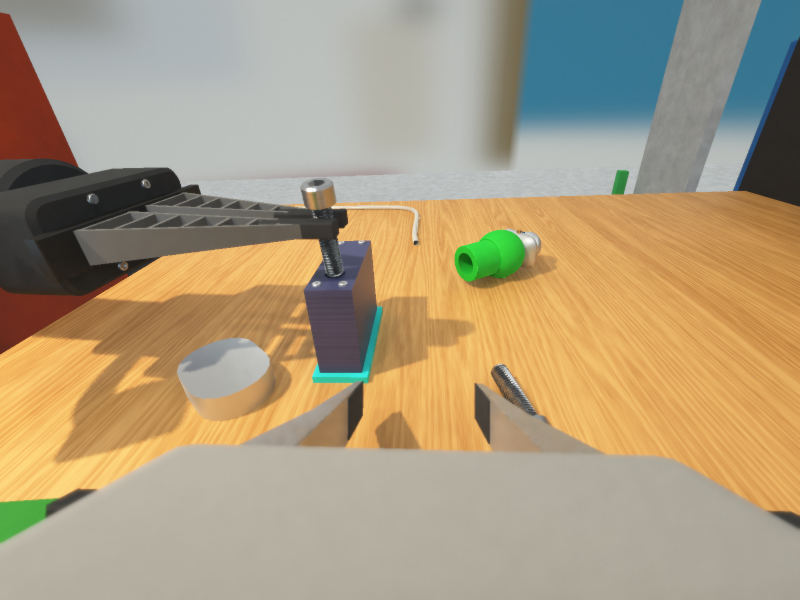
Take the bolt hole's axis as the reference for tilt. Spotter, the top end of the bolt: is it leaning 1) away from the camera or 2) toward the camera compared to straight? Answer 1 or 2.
2
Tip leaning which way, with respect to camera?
Away from the camera.
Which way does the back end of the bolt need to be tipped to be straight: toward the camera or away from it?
The back end needs to be tipped away from the camera.
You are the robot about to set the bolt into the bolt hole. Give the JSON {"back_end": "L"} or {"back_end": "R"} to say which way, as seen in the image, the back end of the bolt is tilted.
{"back_end": "L"}
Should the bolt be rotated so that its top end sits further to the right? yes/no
yes
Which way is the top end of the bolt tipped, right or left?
It's tipped left.
